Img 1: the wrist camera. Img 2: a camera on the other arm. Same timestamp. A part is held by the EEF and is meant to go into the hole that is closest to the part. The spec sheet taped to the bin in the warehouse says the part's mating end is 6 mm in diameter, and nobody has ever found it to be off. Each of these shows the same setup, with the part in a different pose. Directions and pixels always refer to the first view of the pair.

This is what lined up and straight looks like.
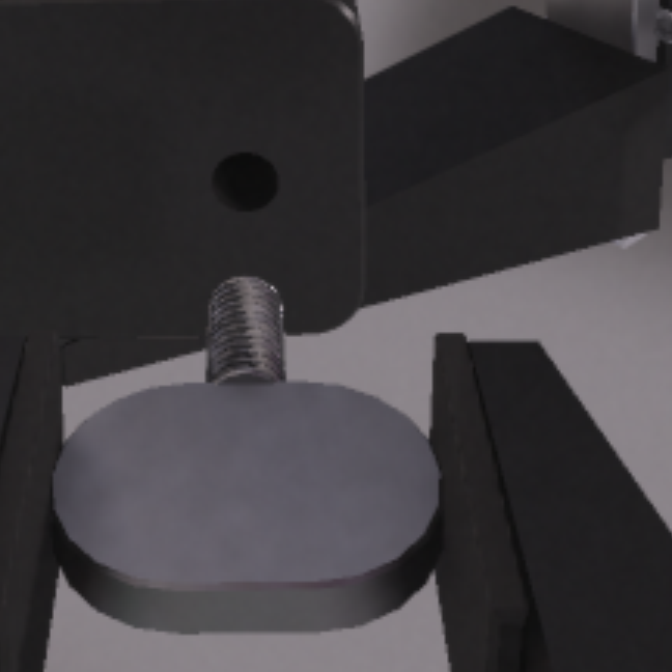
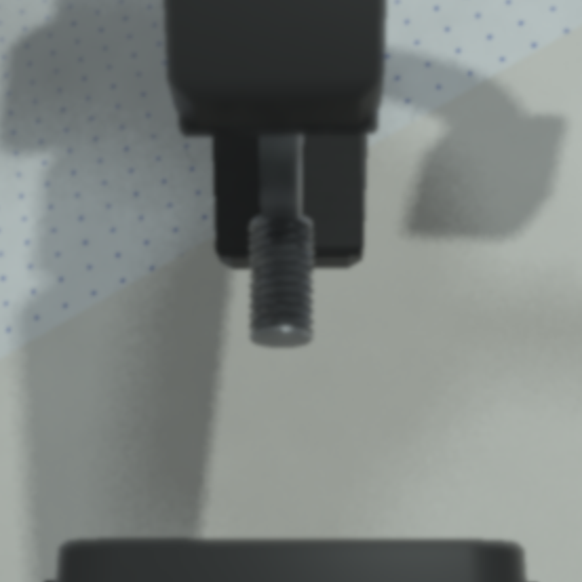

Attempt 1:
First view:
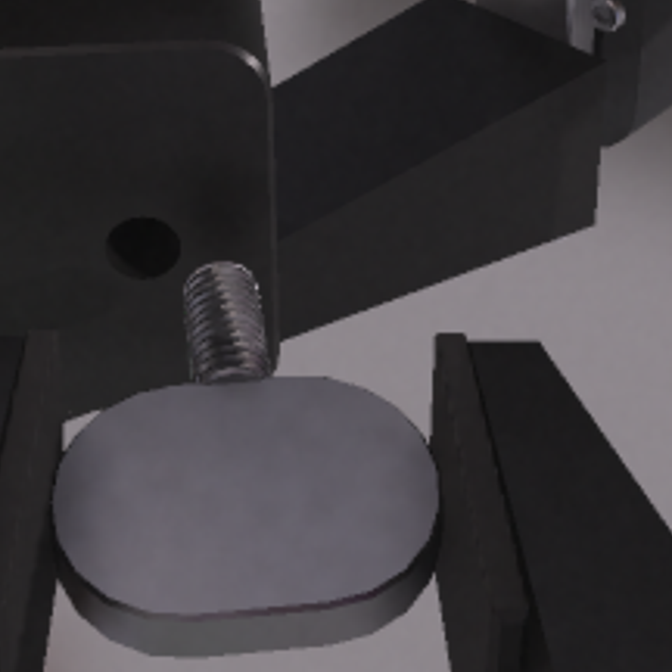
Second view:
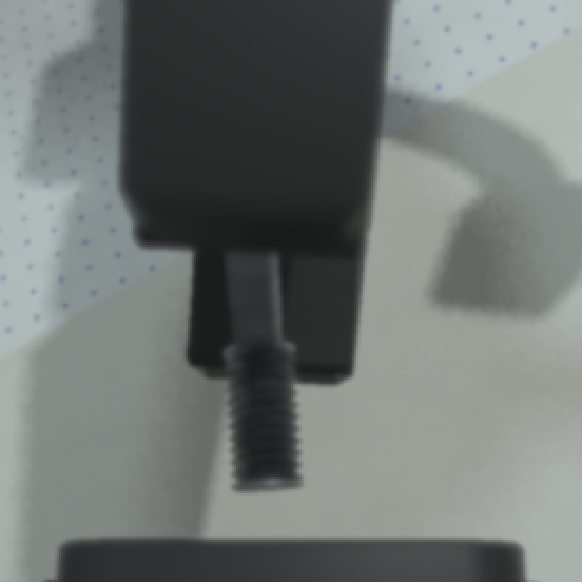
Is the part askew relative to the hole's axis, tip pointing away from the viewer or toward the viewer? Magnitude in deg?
4° toward
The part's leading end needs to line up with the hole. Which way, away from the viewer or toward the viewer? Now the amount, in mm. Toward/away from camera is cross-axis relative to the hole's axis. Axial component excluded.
0.7 mm toward
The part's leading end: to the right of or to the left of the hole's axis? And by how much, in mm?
6.1 mm right

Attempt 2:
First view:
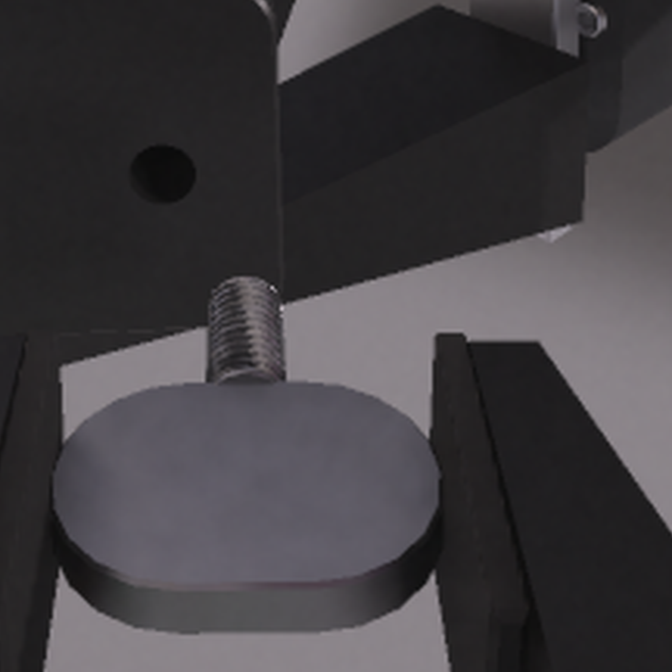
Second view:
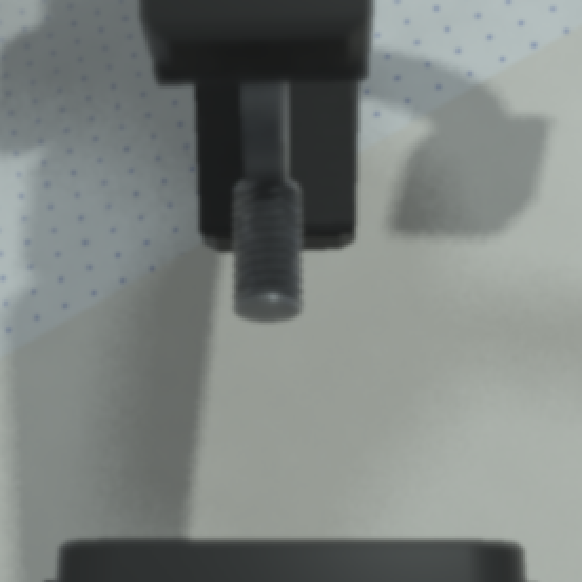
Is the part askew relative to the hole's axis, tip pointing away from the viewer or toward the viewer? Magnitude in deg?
1° toward
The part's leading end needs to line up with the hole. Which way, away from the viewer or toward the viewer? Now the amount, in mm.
0.9 mm toward
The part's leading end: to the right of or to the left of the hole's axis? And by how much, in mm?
6.9 mm right

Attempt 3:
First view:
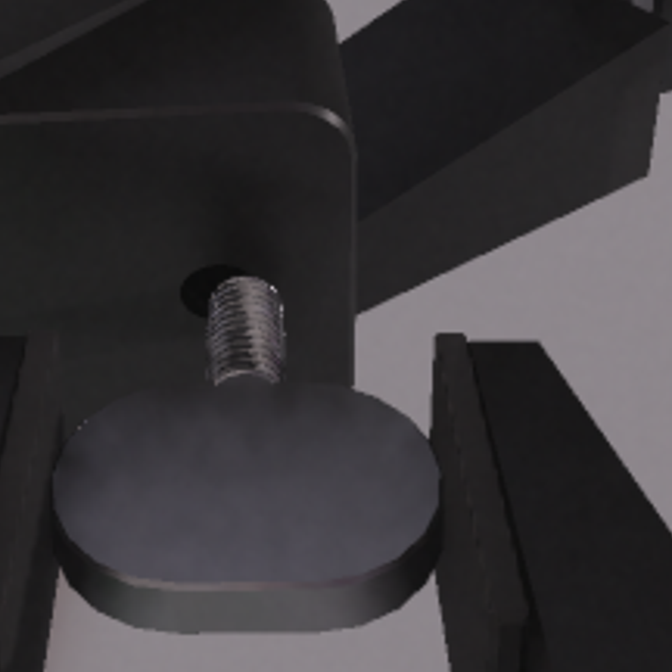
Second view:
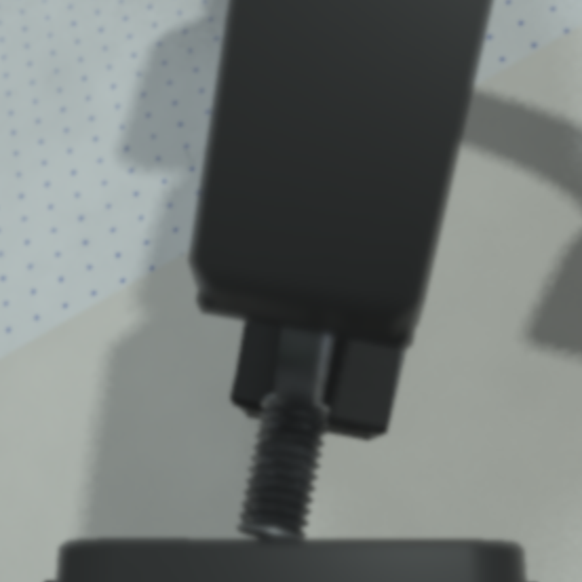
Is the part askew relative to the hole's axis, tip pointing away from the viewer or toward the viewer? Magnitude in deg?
11° away
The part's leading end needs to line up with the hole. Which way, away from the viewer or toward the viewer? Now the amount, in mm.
0.8 mm toward
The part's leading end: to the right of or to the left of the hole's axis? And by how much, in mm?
2.1 mm right
